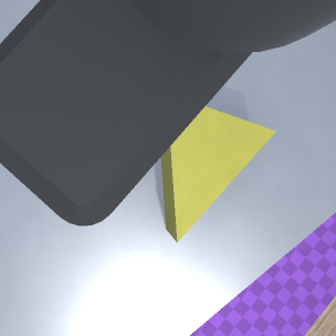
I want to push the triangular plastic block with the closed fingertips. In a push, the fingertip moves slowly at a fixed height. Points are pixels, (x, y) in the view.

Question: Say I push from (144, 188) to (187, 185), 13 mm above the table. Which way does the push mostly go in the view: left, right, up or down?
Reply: right

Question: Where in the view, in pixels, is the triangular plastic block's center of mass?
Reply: (198, 154)

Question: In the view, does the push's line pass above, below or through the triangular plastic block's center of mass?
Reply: Below it

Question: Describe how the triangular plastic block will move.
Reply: It slides, and turns counterclockwise by about 25° (seen from above).
